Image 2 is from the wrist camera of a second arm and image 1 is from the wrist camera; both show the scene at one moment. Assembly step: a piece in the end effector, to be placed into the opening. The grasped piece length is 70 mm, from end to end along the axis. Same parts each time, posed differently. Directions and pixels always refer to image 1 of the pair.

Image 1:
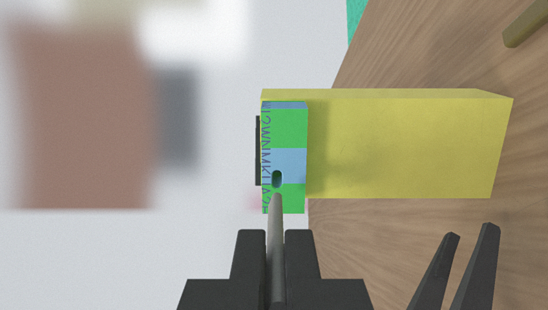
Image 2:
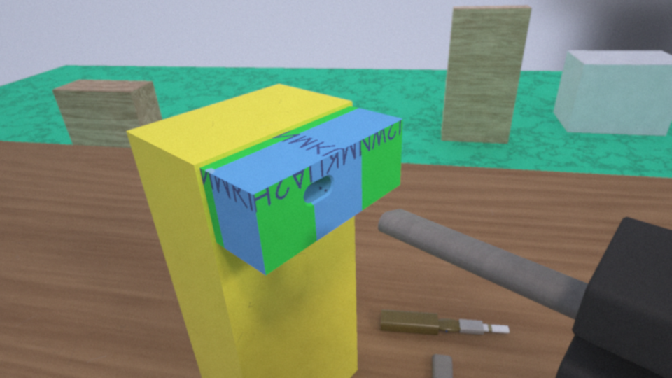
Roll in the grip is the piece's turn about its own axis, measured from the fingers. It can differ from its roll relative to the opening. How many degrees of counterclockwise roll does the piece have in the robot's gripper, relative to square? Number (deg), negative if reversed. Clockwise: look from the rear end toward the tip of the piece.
-19
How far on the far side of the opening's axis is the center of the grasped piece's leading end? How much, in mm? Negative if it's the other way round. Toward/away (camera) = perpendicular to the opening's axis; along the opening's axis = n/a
1.1
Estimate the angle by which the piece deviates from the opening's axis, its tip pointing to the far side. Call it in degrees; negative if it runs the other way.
0
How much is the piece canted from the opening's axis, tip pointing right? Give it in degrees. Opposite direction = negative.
0
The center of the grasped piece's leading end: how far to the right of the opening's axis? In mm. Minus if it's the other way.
-1.1
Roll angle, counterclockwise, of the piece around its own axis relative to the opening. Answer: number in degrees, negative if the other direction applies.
-19
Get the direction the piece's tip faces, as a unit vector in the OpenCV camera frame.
[0.00, -0.34, 0.94]

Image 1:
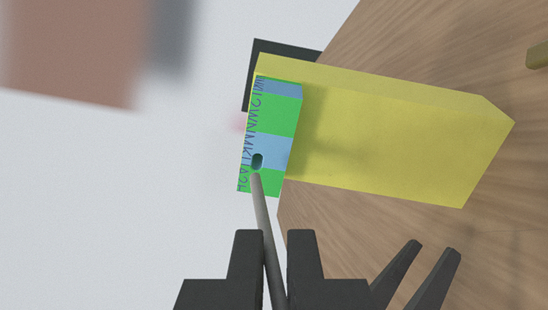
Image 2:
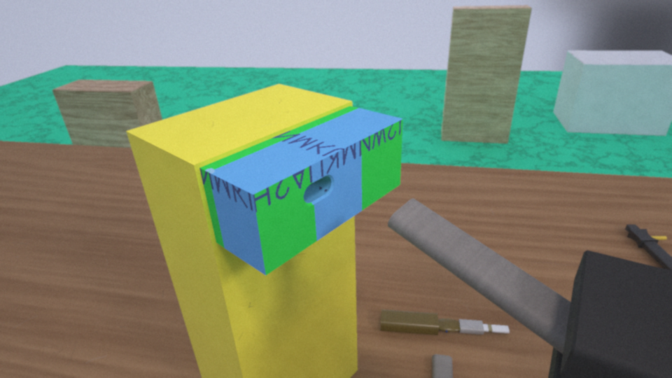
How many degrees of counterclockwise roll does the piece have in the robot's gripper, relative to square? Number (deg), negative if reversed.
0
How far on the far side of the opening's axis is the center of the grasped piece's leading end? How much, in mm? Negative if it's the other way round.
-4.8
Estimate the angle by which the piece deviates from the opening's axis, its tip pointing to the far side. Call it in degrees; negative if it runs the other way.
-3
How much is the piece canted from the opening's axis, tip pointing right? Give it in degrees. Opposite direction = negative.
-13
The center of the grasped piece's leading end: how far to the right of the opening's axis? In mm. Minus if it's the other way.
0.5
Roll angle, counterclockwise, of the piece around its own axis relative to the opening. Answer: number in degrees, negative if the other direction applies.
11
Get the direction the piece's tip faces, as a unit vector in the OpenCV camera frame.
[-0.17, -0.59, 0.79]

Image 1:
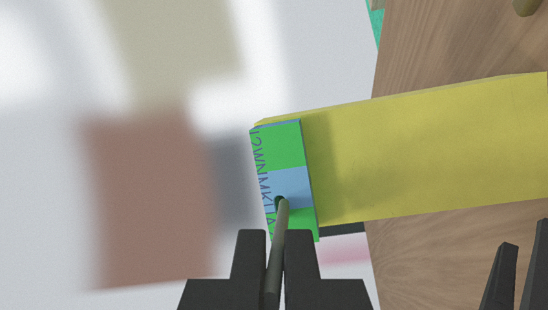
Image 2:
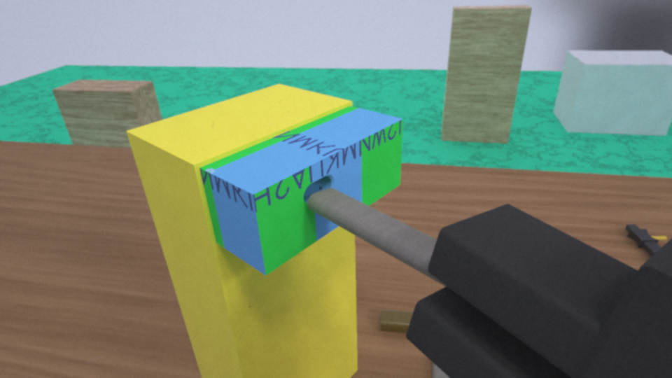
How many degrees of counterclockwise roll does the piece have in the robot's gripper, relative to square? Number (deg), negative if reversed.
2
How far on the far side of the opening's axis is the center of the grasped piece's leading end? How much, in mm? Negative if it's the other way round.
0.1
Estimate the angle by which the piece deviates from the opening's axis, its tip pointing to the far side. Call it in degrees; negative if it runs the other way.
-3
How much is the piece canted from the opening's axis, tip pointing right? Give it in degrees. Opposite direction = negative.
-2
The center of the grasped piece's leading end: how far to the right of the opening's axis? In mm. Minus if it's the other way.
1.9
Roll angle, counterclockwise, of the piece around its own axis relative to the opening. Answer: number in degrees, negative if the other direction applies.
-9
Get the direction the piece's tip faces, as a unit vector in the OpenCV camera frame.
[0.08, -0.26, 0.96]

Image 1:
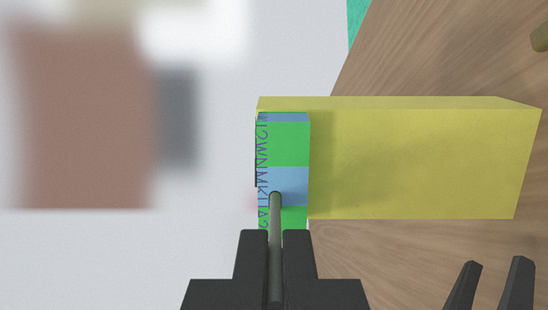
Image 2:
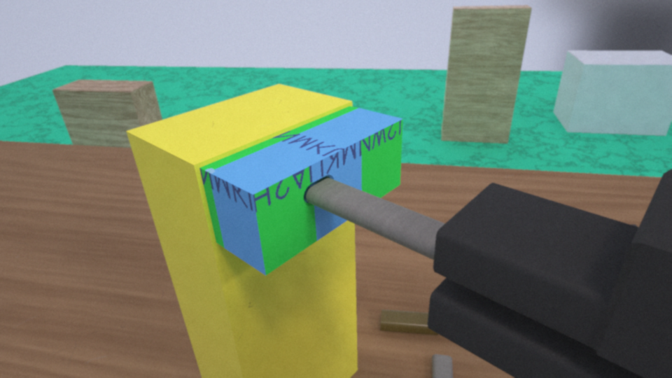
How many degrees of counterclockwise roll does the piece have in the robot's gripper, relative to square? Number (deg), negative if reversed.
0
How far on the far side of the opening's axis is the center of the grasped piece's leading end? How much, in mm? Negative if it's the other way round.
0.0
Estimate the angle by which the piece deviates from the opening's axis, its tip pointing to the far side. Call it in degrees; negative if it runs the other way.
0
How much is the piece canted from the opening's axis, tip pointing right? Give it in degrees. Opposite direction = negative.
0
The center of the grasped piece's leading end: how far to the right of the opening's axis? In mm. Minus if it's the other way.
0.0
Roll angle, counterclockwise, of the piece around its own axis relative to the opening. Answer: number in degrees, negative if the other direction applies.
0
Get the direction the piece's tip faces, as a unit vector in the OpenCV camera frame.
[0.00, -0.34, 0.94]

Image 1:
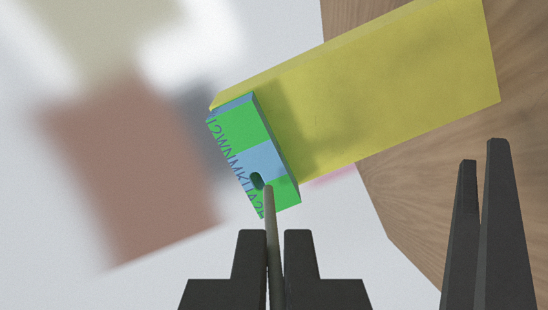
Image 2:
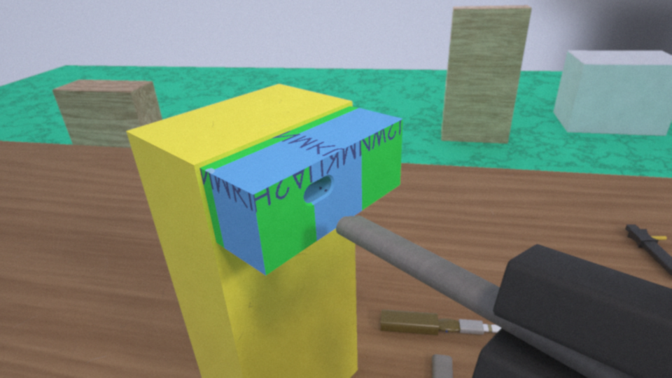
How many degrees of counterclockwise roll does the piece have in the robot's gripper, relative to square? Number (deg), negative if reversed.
0
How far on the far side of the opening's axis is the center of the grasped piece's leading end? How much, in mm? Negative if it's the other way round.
0.1
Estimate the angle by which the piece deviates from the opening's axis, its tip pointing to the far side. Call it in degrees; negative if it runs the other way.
-3
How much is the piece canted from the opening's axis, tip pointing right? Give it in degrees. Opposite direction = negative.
-2
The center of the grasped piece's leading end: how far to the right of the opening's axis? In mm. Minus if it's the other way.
5.1
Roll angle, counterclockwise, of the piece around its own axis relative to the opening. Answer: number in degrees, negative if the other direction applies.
-24
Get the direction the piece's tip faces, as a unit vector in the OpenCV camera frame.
[-0.06, -0.44, 0.90]
